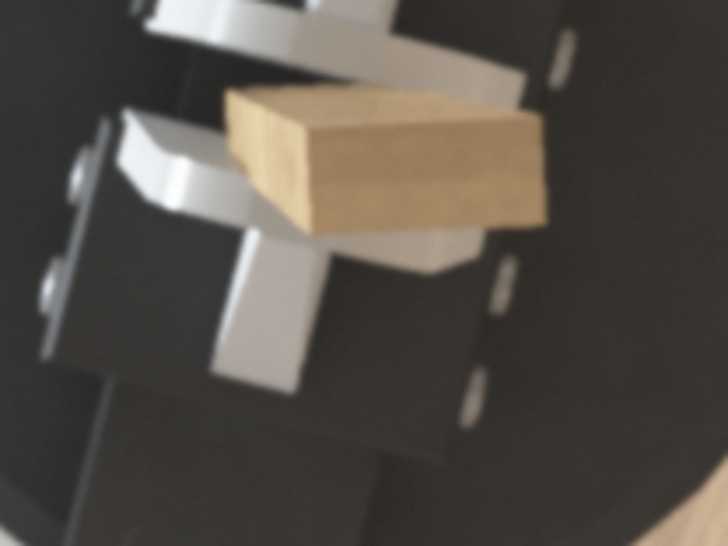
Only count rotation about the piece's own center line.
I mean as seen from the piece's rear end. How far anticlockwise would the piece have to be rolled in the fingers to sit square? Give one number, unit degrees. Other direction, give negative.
17

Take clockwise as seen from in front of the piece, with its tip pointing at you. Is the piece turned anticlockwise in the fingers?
Yes

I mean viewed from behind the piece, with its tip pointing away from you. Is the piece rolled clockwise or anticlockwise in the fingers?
Clockwise

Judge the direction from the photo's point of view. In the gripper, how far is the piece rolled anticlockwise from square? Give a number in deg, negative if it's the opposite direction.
17
